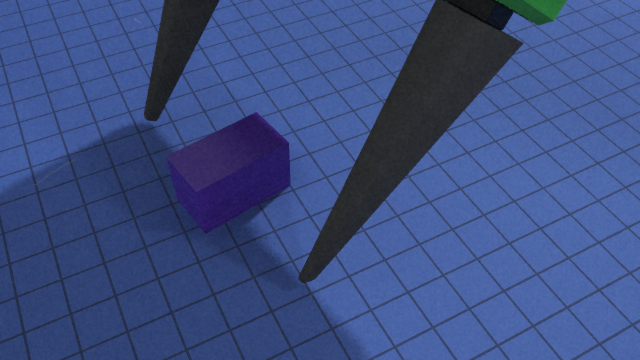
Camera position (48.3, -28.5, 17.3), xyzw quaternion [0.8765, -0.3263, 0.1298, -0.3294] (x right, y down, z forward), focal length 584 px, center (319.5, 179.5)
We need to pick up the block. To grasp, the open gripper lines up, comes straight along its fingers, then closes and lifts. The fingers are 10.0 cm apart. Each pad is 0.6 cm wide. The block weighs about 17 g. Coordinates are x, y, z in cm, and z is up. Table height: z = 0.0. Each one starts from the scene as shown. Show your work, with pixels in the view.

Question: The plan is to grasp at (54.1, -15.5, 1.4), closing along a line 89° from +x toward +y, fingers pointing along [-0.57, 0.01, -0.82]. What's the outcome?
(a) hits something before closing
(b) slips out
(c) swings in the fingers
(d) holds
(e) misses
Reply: Open fingertips: (128, 115) and (282, 280)
Their height above the table: 1.4 cm
Way in: clear.
The fingers overlap it by 1.3 cm from their tips.
Width at the pads: 2.0 cm
Once gripped, the pads press on it head-on.
Weight: about 17 g
Center of mass: (231, 171)
The pads can hold that.
Answer: d

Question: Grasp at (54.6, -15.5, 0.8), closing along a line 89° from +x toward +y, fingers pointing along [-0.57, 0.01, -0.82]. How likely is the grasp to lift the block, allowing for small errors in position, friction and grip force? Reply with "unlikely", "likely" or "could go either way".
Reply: Open fingertips: (143, 121) and (296, 282)
Their height above the table: 0.8 cm
Way in: clear.
The fingers overlap it by 2.2 cm from their tips.
Width at the pads: 2.0 cm
Once gripped, the pads press on it head-on.
Weight: about 17 g
Center of mass: (231, 171)
The pads can hold that.
Answer: likely

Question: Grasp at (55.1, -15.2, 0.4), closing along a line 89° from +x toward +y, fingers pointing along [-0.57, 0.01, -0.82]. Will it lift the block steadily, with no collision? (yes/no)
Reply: Open fingertips: (152, 120) and (302, 276)
Their height above the table: 0.4 cm
Way in: clear.
The fingers overlap it by 2.6 cm from their tips.
Width at the pads: 2.0 cm
Once gripped, the pads press on it head-on.
Weight: about 17 g
Center of mass: (231, 171)
The pads can hold that.
Answer: yes

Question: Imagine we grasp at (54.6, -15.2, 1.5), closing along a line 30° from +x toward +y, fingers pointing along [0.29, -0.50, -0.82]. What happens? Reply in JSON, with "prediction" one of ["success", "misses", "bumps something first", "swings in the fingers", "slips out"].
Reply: Open fingertips: (131, 290) and (257, 91)
Their height above the table: 1.5 cm
Way in: clear.
The fingers overlap it by 1.3 cm from their tips.
They meet a corner or a slope.
That's too steep for friction to hold.
Answer: {"prediction": "slips out"}

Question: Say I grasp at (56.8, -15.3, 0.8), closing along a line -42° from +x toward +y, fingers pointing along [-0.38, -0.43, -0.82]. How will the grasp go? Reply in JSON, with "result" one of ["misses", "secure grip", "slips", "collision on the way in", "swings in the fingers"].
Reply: Open fingertips: (126, 161) and (385, 164)
Their height above the table: 0.8 cm
Way in: clear.
The fingers overlap it by 1.9 cm from their tips.
They meet a corner or a slope.
That's too steep for friction to hold.
Answer: {"result": "slips"}
